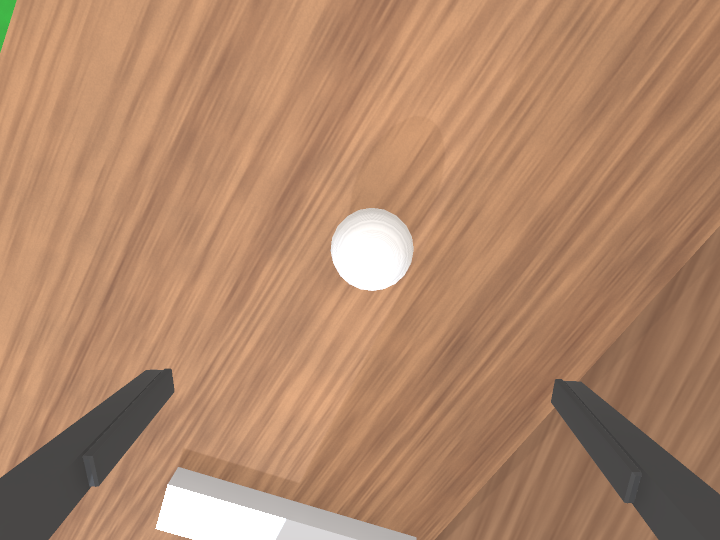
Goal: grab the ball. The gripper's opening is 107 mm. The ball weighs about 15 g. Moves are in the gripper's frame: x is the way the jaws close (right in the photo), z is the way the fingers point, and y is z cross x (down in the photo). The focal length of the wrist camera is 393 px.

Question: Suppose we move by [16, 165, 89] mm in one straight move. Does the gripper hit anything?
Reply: Yes
